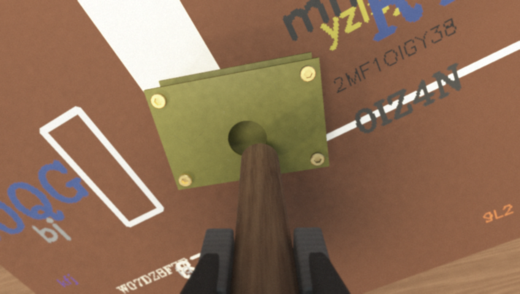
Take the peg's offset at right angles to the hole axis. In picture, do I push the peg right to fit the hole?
No
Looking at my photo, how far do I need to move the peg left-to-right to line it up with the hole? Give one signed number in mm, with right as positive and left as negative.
-6 mm
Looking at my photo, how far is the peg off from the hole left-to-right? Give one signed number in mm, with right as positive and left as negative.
+6 mm
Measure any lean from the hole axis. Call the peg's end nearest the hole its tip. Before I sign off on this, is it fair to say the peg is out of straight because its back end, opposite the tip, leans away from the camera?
Yes
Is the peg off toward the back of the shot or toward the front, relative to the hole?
Toward the back
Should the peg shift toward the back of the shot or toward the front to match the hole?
Toward the front
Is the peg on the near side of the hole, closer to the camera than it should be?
No
